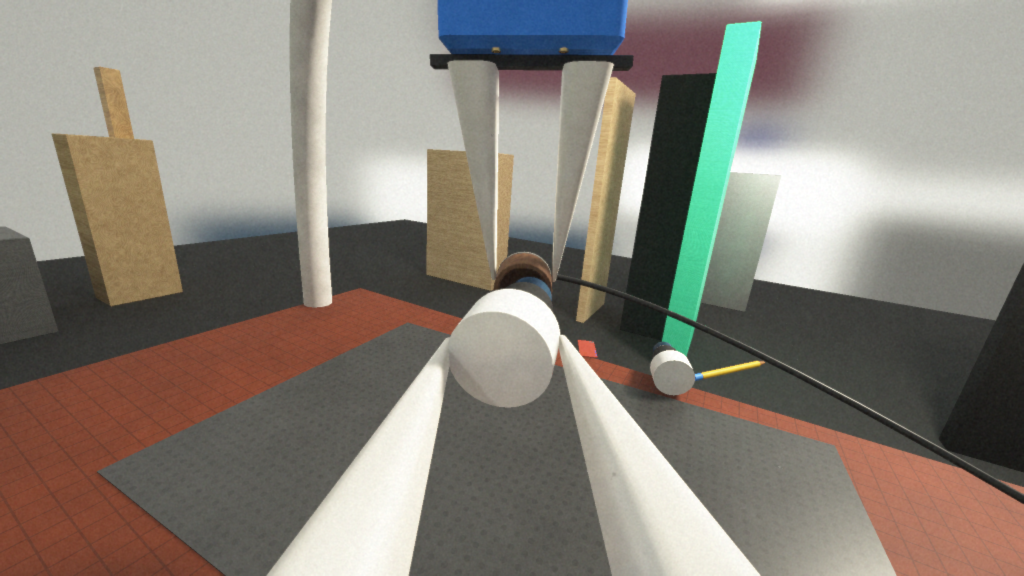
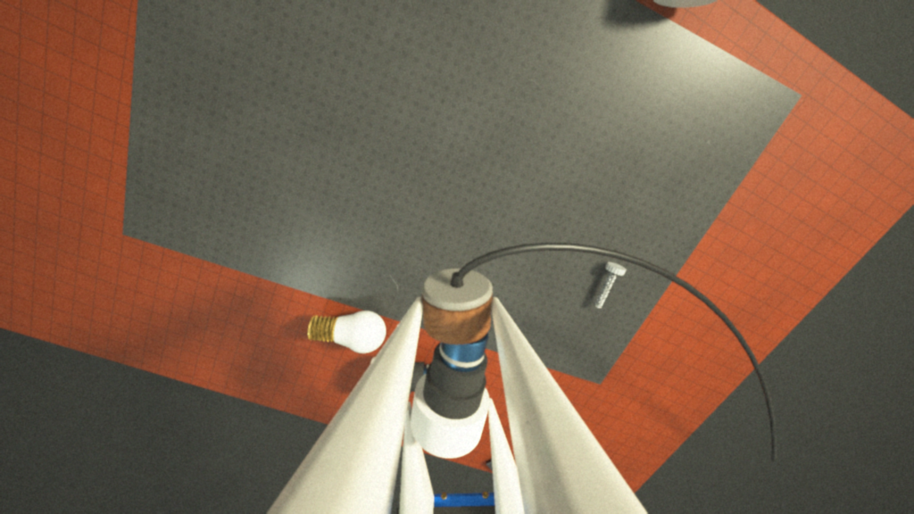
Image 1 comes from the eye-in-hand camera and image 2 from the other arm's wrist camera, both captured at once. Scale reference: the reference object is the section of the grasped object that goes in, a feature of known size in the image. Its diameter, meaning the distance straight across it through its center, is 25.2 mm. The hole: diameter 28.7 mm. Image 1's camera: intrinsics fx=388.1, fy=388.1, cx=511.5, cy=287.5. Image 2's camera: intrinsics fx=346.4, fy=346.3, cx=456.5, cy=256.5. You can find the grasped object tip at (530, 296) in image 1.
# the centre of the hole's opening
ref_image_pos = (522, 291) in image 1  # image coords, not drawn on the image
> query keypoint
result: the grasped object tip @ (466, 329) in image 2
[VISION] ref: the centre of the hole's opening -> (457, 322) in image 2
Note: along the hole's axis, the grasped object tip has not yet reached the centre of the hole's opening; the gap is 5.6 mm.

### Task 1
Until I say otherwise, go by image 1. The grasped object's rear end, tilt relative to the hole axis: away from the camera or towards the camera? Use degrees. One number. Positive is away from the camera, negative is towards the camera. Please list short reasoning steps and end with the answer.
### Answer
Tip at (530, 296)
50 mm back along its center line: (511, 334)
If it were straight, that would be at (528, 339)
The difference has a component of 2.6 px towards the camera
At about 1.84 px/mm, that's 2.6 / 1.84 = 1.4 mm
Its rear end leans asin(1.4 / 50) = 2° that way, so its tip points away from the camera
=> -2
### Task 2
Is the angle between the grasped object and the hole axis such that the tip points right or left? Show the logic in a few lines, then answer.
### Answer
Tip at (530, 296)
50 mm back along its center line: (511, 334)
If it were straight, that would be at (528, 339)
The difference has a component of 17.3 px left
At about 2.11 px/mm, that's 17.3 / 2.11 = 8.2 mm
Its rear end leans asin(8.2 / 50) = 9° that way, so its tip points right
=> Right
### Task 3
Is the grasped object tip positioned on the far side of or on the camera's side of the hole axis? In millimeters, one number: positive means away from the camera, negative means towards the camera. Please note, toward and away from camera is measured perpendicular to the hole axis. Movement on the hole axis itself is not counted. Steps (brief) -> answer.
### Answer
Image 1: tip at (530, 296), hole at (522, 291)
Image 2: tip at (466, 329), hole at (457, 322)
Let g be the gap along the axis, d the offset away from image 1's camera, and s the offset to the right in image 1
s ≈ 5.2 mm
In image 1 it looks 2.6 mm out along the axis: 0.39 g + 0.92 d - 0.03 s = 2.6
In image 2 it looks 3.9 mm out along the axis: 0.79 g - 0.62 d - 0.02 s = 3.9
Solving: g = 5.6 mm, d = 0.6 mm
=> 0.6
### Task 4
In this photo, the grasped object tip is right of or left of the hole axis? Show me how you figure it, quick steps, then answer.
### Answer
Tip at (530, 296), hole at (522, 291)
Gap along the axis ≈ 5.6 mm
Pushed straight in, it lands at (531, 292)
Its miss has a component of 8.6 px right
Scale that way ≈ 1.65 px/mm
Offset = 8.6 / 1.65 = 5.2 mm
=> Right
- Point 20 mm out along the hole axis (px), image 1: (521, 305)
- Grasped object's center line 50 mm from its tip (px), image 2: (452, 395)
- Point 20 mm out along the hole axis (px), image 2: (457, 350)
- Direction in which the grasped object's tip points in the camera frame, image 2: [0.16, -0.89, -0.42]
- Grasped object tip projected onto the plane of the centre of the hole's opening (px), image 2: (466, 321)
